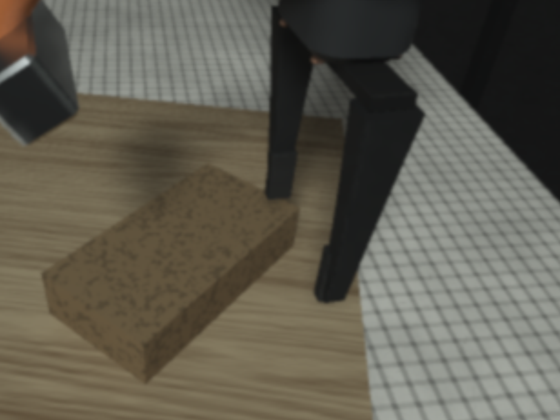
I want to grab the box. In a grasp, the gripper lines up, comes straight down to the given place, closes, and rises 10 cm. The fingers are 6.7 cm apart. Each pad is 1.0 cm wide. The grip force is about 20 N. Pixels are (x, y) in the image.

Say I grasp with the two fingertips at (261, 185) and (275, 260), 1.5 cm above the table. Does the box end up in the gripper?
No.
